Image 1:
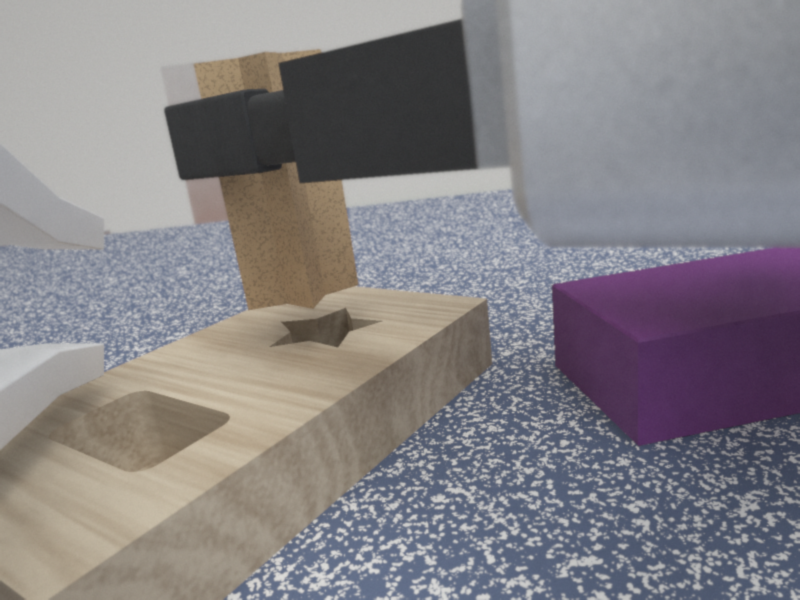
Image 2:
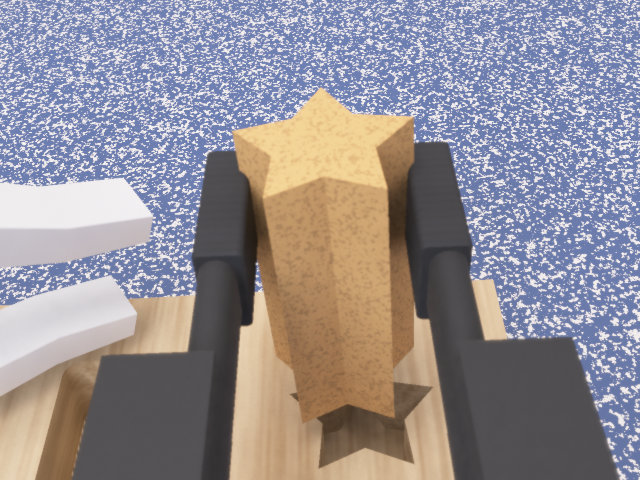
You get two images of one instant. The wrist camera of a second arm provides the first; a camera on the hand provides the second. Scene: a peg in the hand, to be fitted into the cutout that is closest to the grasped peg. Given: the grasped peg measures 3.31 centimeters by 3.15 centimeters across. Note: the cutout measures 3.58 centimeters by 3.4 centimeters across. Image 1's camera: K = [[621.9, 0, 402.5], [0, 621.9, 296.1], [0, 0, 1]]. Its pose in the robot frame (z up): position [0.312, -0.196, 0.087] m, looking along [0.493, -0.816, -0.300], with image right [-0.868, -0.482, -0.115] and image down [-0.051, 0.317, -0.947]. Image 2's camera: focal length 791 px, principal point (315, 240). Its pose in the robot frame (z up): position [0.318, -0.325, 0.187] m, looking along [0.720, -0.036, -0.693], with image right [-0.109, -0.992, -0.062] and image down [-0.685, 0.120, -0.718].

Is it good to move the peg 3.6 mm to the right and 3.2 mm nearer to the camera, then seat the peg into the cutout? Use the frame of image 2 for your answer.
Yes. It's already straight, so go ahead.
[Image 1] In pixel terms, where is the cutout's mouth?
(323, 328)
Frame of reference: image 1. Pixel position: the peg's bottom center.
(301, 292)
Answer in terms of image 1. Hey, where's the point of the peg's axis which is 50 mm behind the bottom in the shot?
(268, 122)
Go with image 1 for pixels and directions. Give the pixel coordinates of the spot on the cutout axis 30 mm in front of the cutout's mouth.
(307, 232)
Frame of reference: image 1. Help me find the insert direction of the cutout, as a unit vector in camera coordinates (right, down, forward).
[0.11, 0.95, 0.30]
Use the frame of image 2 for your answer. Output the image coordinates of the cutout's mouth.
(362, 410)
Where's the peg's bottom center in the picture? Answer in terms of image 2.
(345, 369)
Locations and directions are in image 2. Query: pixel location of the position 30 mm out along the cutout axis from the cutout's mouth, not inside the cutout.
(359, 331)
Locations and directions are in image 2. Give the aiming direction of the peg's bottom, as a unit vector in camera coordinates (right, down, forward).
[0.09, 0.72, 0.69]
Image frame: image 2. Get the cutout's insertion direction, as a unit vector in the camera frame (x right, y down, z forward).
[0.06, 0.72, 0.69]
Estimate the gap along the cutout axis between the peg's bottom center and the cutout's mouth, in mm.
12.4 mm
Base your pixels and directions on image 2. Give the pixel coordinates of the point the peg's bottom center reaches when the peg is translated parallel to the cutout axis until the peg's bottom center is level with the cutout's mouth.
(347, 399)
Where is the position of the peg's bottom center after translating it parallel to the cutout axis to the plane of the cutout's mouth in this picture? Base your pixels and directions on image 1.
(308, 330)
